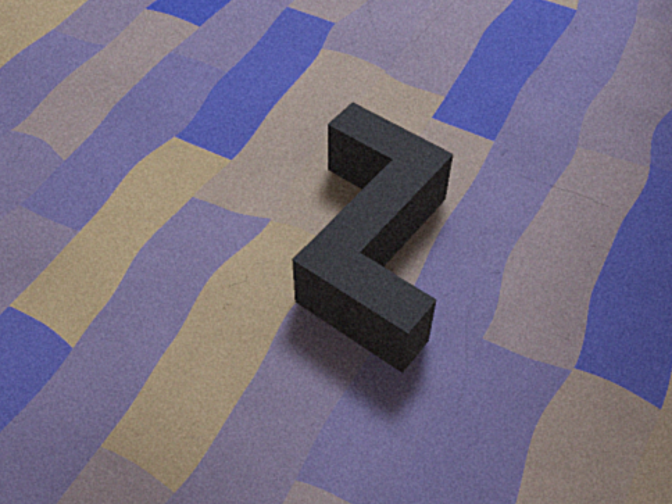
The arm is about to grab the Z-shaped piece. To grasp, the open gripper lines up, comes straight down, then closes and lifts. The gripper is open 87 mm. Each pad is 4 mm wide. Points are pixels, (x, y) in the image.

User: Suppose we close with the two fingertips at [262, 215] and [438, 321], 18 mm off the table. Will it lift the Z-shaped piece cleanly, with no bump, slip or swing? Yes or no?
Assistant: Yes
